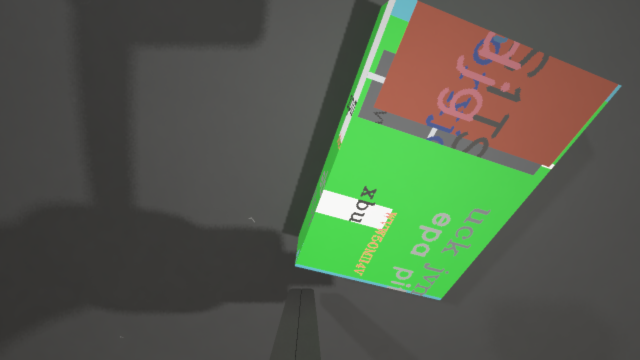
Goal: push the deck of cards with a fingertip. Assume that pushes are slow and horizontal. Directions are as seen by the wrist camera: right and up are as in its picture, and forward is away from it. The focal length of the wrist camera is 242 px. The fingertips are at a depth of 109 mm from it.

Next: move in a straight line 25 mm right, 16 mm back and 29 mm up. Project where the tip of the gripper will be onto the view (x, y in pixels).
[362, 235]

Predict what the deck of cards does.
It slides along with almost no turn.

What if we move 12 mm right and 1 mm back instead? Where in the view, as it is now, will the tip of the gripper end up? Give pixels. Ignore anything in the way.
[328, 294]

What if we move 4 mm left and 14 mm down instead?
[294, 324]

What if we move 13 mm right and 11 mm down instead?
[330, 316]

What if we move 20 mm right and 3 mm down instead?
[347, 299]

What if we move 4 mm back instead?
[301, 297]
